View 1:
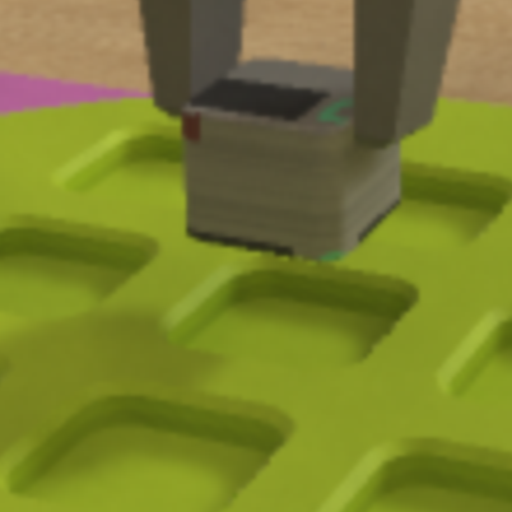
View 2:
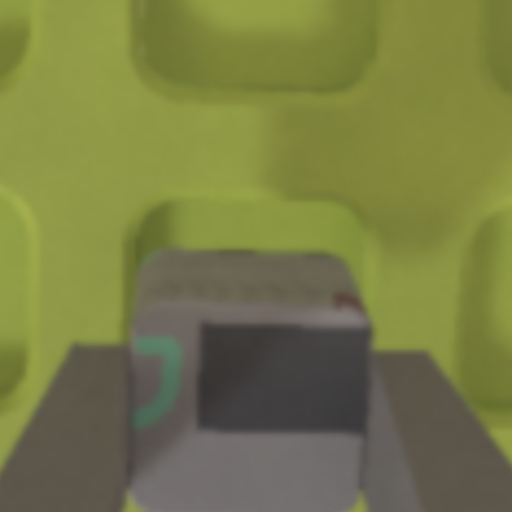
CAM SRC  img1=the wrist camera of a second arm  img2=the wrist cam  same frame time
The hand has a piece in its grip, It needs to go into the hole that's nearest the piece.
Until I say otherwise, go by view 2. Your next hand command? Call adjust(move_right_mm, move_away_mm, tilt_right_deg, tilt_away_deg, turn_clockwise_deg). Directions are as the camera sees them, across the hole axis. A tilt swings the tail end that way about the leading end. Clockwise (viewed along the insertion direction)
adjust(1.3, 0.8, 0, 0, 0)
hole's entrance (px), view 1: [290, 310]
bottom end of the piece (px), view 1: [294, 220]
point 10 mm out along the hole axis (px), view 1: [288, 250]
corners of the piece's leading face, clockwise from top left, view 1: [182, 238], [256, 178], [402, 202], [336, 265]
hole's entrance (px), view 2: [249, 313]
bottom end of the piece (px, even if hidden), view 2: [242, 349]
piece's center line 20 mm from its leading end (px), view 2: [249, 415]
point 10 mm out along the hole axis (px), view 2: [252, 339]
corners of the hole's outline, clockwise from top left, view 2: [136, 198], [370, 205], [355, 419], [131, 414]
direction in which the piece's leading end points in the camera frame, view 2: [0.01, -0.12, 0.99]
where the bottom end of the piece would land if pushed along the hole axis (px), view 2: [238, 308]
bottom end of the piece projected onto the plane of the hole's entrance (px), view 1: [297, 313]
